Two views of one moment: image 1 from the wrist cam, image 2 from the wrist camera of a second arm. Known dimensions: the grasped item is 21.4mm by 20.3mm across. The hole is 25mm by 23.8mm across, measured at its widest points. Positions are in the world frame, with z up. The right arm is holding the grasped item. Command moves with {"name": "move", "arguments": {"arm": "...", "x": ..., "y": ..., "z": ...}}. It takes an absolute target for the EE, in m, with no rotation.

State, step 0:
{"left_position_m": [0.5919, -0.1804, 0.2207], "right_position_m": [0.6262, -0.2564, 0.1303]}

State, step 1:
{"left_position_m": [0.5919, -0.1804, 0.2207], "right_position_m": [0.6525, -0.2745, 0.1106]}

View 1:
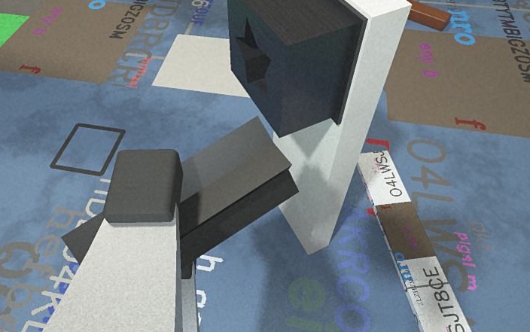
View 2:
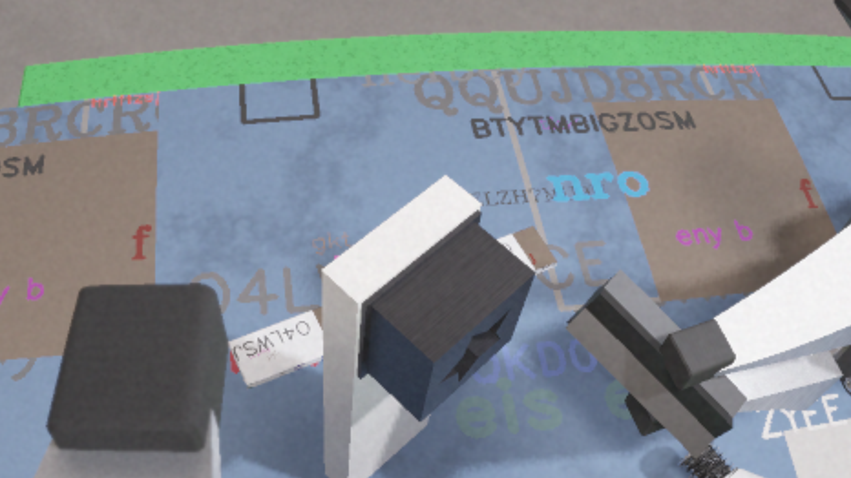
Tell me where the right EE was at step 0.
[0.6262, -0.2564, 0.1303]
